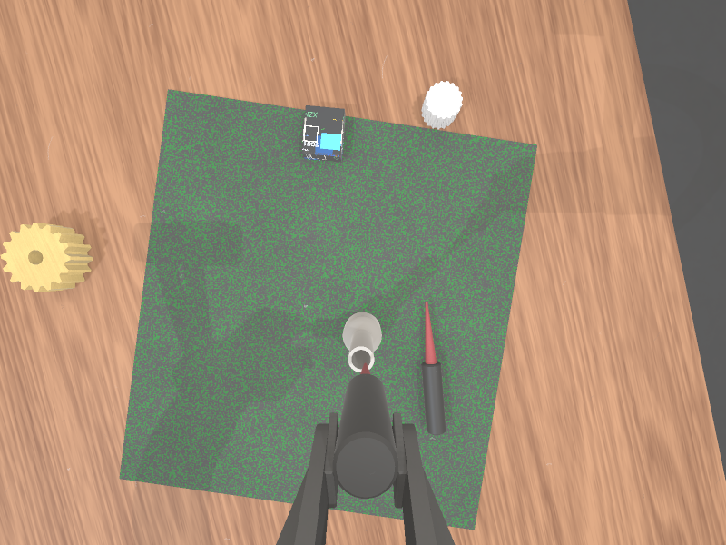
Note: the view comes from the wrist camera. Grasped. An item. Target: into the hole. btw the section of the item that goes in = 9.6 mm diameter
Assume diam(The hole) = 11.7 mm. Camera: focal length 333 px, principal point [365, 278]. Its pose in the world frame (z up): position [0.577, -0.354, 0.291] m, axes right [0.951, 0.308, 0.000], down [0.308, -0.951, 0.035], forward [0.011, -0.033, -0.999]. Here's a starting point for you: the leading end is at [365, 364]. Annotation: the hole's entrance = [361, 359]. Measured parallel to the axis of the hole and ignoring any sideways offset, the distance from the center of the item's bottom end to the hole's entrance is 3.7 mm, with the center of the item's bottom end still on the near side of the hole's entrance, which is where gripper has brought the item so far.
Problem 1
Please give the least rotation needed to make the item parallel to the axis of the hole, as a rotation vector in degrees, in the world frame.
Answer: [3, 1, 0]
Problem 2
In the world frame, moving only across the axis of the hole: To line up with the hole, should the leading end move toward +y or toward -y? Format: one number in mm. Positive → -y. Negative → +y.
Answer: -1.1
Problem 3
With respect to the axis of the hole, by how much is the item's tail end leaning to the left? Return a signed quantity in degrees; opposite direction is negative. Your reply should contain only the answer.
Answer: 0.1
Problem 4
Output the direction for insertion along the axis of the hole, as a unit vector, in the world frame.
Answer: [0.00, 0.00, -1.00]
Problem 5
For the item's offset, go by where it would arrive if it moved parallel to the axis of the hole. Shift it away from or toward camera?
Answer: Toward
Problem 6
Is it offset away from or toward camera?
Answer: Away
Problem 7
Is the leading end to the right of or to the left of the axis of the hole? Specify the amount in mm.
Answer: Right, 2.6 mm
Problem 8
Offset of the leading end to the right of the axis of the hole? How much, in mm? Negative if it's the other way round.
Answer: 2.6
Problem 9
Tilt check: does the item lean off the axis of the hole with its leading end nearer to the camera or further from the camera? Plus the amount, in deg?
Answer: Further, 3.4°
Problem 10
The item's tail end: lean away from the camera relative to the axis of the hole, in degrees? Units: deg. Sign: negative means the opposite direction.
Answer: -3.4
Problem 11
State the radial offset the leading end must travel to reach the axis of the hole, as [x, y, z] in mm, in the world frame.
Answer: [-3.0, 1.1, 0.0]
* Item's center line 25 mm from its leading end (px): [365, 375]
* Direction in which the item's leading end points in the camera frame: [0.00, 0.02, 1.00]
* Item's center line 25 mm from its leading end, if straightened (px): [365, 378]
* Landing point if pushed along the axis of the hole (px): [365, 362]
